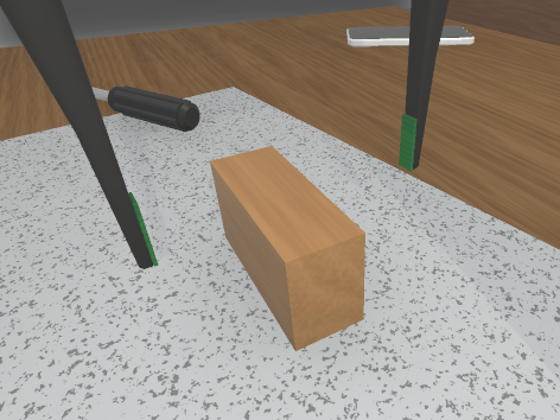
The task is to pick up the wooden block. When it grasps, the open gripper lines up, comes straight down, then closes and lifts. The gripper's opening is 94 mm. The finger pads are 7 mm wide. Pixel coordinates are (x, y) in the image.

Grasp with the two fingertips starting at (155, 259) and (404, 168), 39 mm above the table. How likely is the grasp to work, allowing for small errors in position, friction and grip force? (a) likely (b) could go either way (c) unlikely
b
